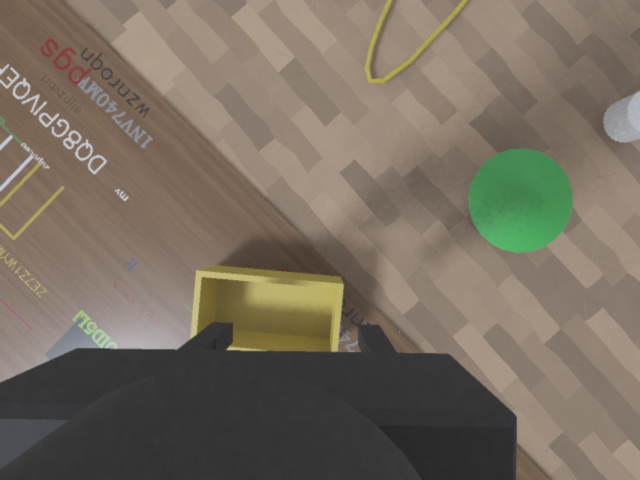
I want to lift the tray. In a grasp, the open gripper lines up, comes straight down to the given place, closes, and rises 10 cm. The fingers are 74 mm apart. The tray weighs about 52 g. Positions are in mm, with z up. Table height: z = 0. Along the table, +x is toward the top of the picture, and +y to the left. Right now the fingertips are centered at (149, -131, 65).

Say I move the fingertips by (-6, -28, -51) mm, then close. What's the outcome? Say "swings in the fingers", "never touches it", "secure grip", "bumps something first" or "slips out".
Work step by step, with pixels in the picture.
Open fingertips: (289, 318) and (385, 320)
Their height above the table: 15 mm
Way in: clear.
The fingers overlap it by 23 mm from their tips.
Width at the pads: 4 mm
Once gripped, the pads press on it head-on.
Weight: about 52 g
Center of mass: (272, 308), 49 mm horizontally from the middle of where it's gripped
The pads can hold that.
Answer: secure grip

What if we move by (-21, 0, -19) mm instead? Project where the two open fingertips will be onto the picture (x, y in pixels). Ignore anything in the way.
(242, 355) and (354, 356)

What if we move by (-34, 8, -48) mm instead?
(241, 355) and (339, 357)

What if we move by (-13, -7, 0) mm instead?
(244, 353) and (369, 355)

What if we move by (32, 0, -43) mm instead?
(250, 270) and (350, 272)
